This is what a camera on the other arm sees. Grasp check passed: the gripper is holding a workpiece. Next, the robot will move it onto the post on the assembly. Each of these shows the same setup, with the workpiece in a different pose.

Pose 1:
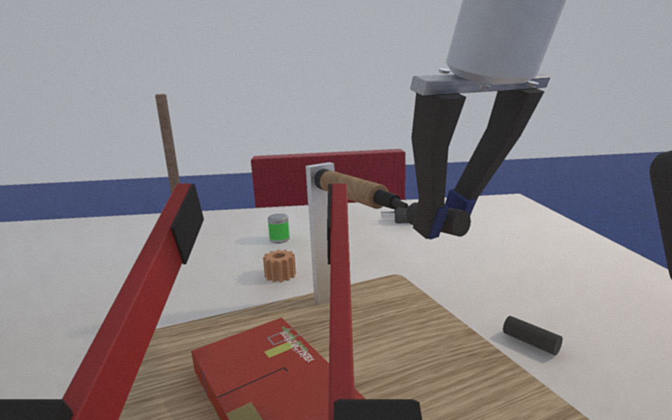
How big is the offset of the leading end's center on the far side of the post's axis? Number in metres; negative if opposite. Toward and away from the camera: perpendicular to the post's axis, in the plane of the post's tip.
0.0031
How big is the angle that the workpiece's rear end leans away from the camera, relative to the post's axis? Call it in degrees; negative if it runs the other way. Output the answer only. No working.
-4
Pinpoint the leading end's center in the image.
(414, 213)
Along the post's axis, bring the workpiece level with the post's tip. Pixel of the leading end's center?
(408, 211)

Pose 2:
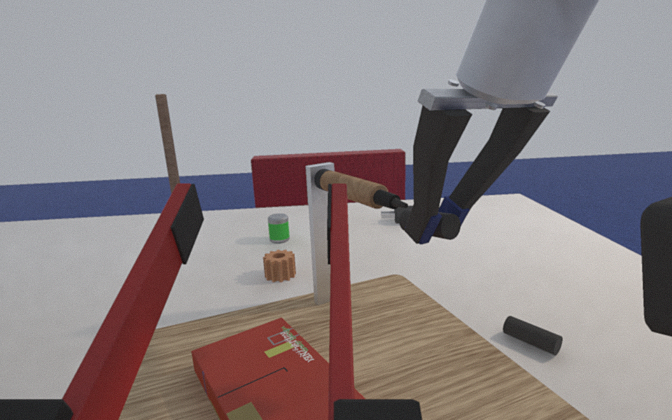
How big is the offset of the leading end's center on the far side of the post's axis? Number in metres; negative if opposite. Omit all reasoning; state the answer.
0.0042
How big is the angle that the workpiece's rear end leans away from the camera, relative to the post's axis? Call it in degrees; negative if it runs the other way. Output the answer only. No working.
-7
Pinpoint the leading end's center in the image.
(407, 220)
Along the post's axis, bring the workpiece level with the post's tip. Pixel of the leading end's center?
(406, 219)

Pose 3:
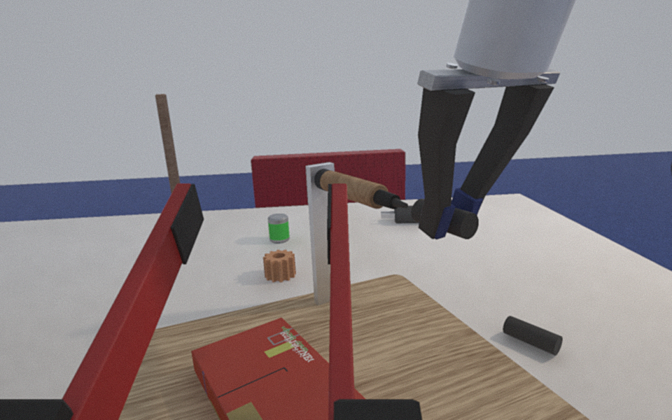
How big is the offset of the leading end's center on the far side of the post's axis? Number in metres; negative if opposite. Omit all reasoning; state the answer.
0.0000
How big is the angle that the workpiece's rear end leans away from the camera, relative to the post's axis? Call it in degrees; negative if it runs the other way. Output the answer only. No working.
0
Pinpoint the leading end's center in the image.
(419, 210)
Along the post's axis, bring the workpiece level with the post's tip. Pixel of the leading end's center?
(406, 205)

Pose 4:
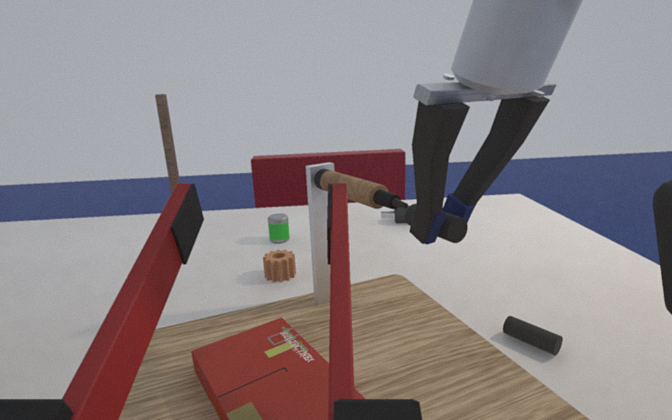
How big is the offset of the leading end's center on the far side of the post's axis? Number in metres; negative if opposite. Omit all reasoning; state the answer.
0.0023
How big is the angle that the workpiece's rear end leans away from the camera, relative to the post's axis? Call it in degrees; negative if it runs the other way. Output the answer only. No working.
-6
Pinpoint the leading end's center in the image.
(414, 214)
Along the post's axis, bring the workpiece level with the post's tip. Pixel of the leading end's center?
(406, 212)

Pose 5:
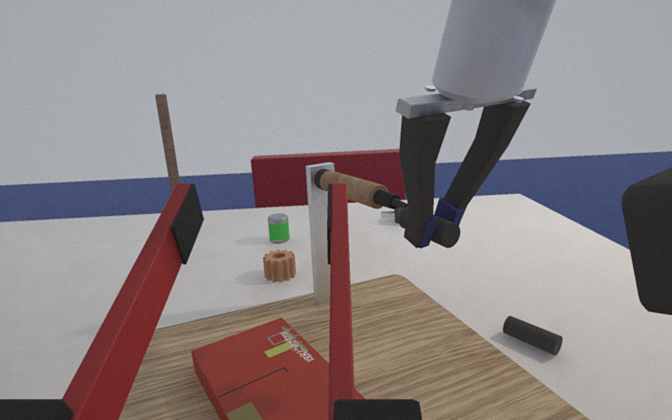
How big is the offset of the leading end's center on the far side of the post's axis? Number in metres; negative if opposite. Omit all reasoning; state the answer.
0.0036
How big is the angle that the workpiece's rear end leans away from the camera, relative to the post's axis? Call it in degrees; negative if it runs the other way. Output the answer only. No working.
-1
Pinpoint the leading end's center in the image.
(407, 217)
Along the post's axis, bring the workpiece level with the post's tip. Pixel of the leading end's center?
(406, 217)

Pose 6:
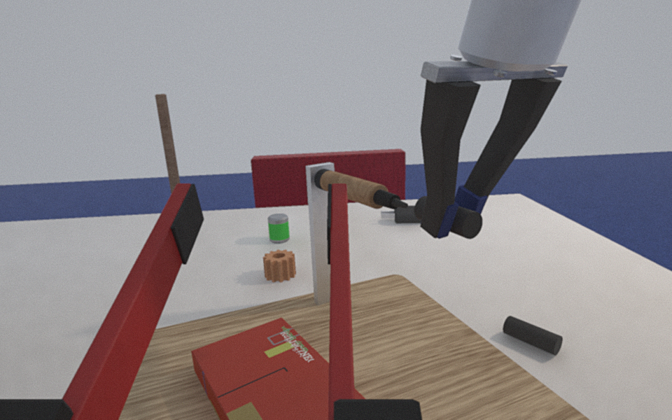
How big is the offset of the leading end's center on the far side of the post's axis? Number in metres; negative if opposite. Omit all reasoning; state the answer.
-0.0034
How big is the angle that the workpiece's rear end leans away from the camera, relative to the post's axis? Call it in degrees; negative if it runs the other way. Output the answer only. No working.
-3
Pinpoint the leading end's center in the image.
(423, 207)
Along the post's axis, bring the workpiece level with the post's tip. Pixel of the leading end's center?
(403, 201)

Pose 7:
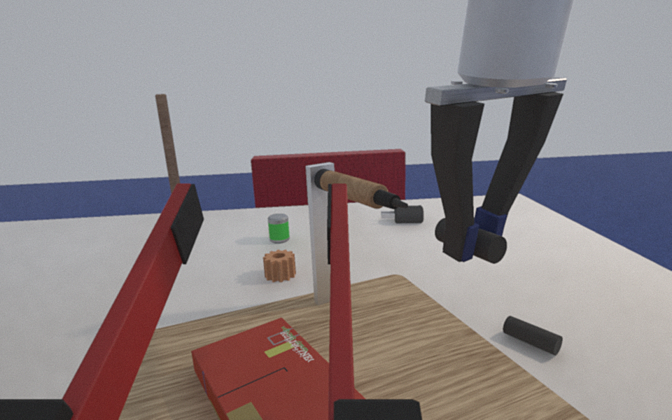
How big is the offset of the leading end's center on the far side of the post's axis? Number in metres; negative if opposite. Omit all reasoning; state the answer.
0.0058
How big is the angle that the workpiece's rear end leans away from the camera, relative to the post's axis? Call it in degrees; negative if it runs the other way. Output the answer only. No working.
-3
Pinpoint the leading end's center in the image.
(443, 229)
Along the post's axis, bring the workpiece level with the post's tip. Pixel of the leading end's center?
(409, 217)

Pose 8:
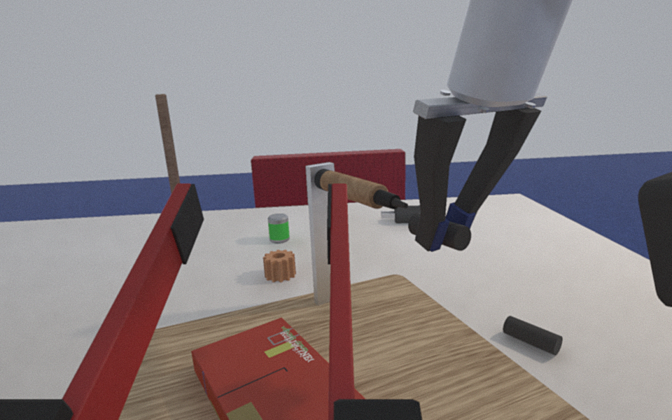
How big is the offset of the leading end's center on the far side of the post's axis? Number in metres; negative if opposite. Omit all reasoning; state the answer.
0.0108
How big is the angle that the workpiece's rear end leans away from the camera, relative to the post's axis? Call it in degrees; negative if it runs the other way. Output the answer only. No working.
-1
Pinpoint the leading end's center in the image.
(416, 223)
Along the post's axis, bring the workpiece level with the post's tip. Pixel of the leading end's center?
(413, 222)
